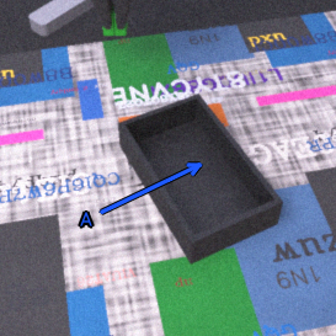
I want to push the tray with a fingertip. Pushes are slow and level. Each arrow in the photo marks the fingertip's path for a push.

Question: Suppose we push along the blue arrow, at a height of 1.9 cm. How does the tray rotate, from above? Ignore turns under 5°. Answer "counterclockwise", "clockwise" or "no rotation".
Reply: no rotation
